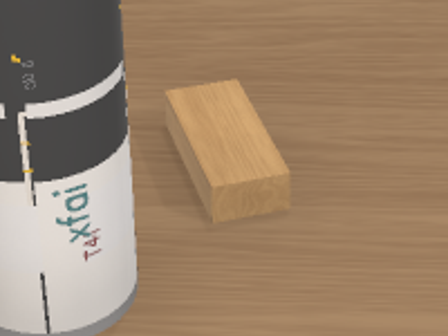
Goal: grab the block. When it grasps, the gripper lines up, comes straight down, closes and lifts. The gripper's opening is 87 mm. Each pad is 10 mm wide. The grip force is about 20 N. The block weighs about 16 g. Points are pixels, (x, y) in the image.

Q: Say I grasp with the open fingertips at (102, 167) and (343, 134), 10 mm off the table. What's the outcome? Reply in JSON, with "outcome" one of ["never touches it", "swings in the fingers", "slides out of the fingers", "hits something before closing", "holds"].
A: {"outcome": "holds"}
